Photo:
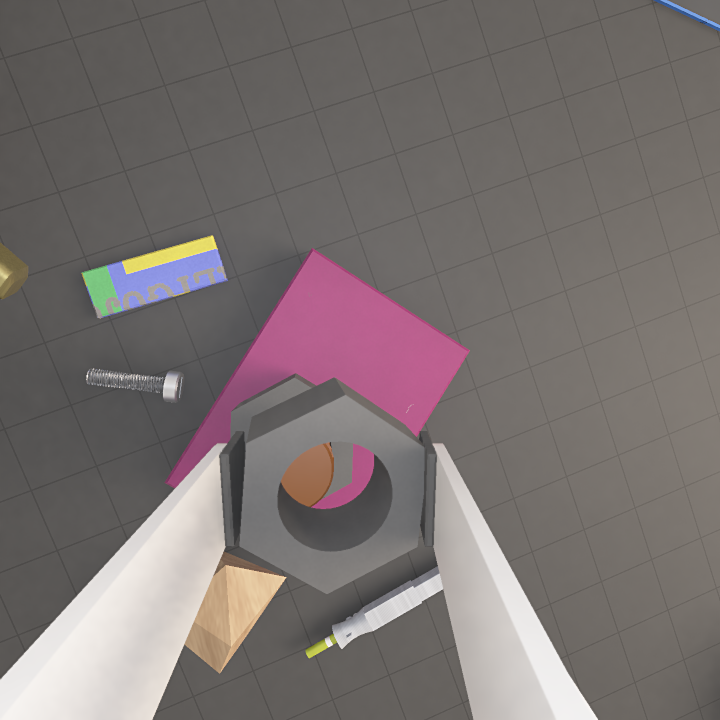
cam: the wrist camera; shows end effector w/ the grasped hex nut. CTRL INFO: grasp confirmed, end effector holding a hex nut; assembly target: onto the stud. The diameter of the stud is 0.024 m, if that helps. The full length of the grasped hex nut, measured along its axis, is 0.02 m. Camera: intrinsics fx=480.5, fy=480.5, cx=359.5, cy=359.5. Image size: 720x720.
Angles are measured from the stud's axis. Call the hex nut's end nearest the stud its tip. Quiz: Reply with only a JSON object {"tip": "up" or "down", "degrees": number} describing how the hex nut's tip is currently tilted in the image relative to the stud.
{"tip": "up", "degrees": 6}
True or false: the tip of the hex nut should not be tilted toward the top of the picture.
True
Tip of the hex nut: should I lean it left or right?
Right.
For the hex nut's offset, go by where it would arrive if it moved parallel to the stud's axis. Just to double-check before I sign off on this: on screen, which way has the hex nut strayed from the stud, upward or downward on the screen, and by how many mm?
Upward, 3.0 mm
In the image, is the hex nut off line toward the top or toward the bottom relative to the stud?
Toward the top
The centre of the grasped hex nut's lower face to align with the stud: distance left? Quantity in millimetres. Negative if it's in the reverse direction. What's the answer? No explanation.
9.3
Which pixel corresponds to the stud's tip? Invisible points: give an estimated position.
[290, 470]
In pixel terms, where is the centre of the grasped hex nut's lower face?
[326, 463]
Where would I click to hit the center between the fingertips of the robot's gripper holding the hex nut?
[332, 472]
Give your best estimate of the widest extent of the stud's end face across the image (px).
84
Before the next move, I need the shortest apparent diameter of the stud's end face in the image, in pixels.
81
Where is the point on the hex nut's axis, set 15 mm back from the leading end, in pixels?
[333, 487]
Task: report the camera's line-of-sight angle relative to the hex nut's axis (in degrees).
21
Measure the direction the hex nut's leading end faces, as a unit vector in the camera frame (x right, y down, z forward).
[-0.16, -0.15, 0.98]
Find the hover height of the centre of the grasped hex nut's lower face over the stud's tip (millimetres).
5.1
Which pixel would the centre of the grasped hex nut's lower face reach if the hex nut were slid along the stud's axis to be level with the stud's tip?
[325, 458]
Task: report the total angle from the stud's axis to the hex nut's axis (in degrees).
7
